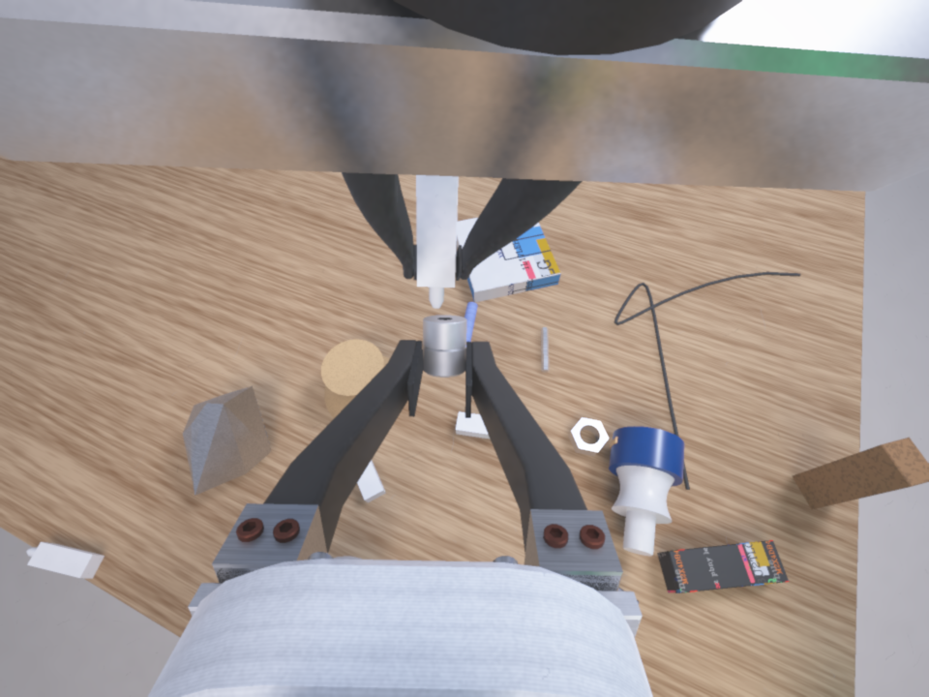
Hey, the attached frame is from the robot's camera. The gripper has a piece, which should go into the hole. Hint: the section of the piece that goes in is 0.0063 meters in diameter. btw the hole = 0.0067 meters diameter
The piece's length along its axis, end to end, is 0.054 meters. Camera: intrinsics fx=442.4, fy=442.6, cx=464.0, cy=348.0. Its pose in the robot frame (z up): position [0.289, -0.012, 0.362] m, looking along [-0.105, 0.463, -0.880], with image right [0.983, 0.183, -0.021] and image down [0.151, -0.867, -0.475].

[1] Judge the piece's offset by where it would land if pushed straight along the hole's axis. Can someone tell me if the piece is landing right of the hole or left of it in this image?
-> It's landing left of it.
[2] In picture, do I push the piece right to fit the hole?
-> Yes
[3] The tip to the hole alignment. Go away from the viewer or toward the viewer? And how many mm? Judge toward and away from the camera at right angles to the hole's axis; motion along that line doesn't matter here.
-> Hard to tell from this view: probably between 7.0 mm toward and 4.0 mm away. I'd look again from closer, or from another side.
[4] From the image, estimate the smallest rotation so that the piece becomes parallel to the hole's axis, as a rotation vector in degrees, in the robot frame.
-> [-7, -2, 1]
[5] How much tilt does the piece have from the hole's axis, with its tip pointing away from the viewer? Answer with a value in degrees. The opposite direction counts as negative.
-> 8
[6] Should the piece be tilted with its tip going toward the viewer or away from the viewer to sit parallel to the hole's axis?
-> Toward
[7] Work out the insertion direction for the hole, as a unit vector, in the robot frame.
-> [0.10, -0.73, -0.68]
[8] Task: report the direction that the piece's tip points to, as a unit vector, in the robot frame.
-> [0.07, -0.64, -0.77]
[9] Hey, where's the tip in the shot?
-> (436, 307)
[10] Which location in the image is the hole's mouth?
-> (444, 318)
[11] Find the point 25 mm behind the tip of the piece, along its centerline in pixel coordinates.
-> (437, 248)
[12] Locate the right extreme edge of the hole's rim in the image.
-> (452, 318)
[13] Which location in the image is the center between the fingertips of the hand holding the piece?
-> (436, 267)
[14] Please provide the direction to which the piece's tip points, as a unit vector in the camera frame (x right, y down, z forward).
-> [-0.03, 0.93, 0.38]
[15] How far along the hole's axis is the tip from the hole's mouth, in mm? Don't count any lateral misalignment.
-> 5.0 mm
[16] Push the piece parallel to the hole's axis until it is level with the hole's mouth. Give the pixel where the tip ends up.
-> (436, 318)
